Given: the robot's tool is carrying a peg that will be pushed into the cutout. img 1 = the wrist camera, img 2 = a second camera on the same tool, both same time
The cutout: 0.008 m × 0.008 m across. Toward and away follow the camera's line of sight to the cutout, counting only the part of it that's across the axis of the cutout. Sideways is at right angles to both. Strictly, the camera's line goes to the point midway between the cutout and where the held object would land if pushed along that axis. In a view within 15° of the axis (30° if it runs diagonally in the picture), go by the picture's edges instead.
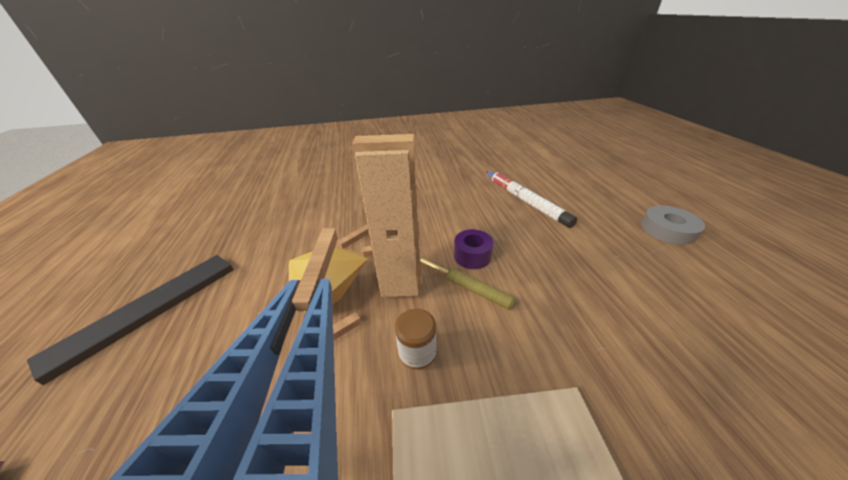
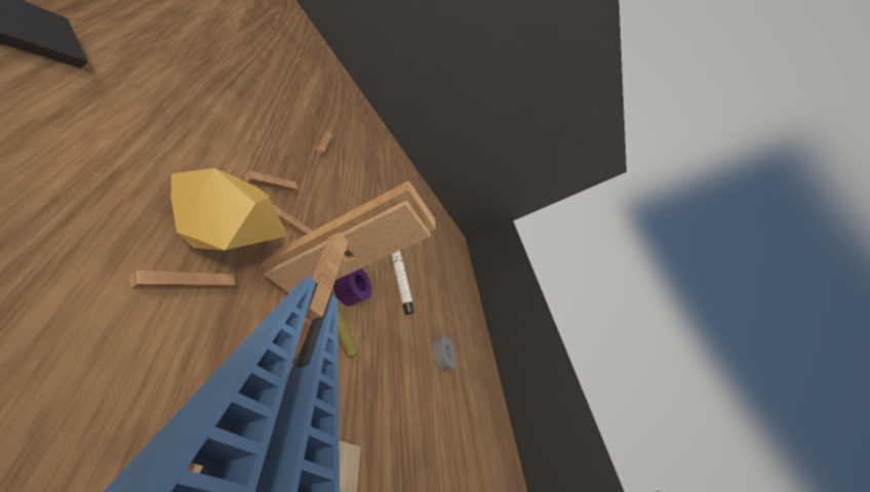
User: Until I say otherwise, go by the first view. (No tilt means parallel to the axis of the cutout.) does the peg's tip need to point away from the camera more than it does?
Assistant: yes

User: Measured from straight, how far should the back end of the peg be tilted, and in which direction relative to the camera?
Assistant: 2°, toward the camera

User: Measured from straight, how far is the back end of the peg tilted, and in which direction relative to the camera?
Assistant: 2°, away from the camera

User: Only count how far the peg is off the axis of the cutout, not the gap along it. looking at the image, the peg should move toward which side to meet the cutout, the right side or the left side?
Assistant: the right side

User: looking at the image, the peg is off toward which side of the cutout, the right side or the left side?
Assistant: the left side

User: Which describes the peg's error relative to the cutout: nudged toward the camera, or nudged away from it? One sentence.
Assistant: It's nudged toward the camera.

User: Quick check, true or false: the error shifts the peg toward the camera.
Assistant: True
